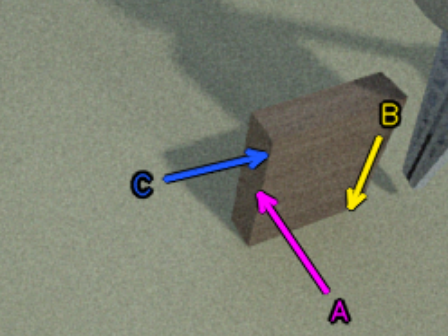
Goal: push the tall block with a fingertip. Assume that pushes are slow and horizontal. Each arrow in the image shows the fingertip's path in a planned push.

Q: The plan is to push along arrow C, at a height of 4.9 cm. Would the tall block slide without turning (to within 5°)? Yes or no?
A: Yes

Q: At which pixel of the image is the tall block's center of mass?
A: (311, 163)

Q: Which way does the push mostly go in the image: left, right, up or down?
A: right

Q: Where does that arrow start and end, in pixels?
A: From (166, 179) to (264, 155)
